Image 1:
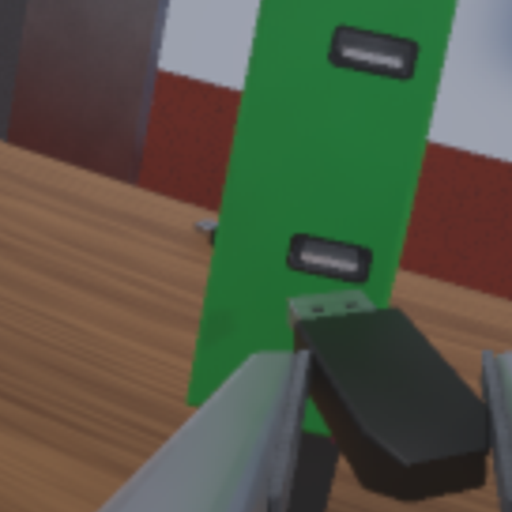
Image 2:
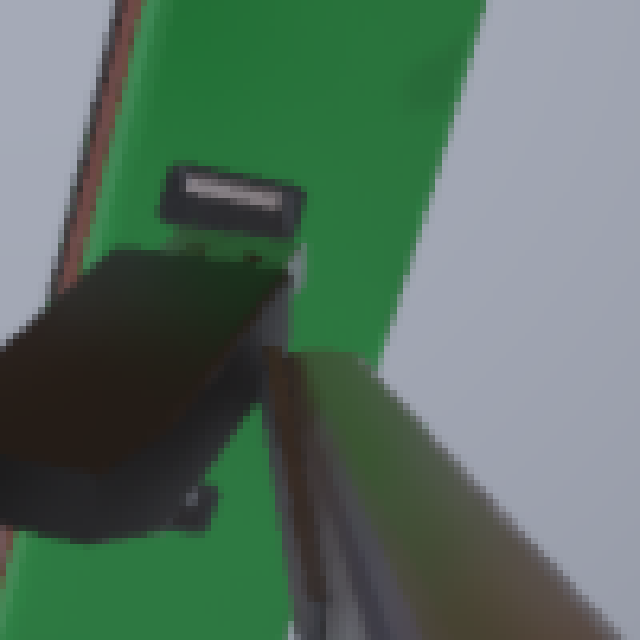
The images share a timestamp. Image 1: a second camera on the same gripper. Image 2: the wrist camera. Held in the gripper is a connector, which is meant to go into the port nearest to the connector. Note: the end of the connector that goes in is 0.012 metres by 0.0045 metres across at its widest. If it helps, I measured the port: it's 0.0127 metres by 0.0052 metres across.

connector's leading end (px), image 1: [324, 305]
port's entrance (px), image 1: [329, 258]
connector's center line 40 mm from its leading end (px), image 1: [416, 435]
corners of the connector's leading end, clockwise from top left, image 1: [286, 297], [360, 288], [360, 313], [287, 323]
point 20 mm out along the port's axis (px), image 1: [321, 298]
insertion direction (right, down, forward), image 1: [0.06, -0.13, 0.99]
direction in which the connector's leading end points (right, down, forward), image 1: [-0.28, -0.19, 0.94]
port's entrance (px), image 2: [231, 205]
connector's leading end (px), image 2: [240, 256]
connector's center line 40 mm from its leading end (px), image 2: [77, 438]
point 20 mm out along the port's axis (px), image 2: [243, 290]
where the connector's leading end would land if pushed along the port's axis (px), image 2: [231, 185]
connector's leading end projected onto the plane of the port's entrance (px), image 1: [330, 270]

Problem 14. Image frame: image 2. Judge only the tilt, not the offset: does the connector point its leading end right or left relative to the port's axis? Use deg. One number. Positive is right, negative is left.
19.0

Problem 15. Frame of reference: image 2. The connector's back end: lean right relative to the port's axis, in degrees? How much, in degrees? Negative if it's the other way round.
-19.0

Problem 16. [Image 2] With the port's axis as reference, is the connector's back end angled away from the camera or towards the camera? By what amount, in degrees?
towards, 7.4°

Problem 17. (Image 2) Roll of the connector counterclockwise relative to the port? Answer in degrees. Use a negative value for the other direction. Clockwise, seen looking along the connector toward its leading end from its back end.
12.1

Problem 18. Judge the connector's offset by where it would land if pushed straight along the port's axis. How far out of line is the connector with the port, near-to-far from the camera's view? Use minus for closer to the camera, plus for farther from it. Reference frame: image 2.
-2 mm
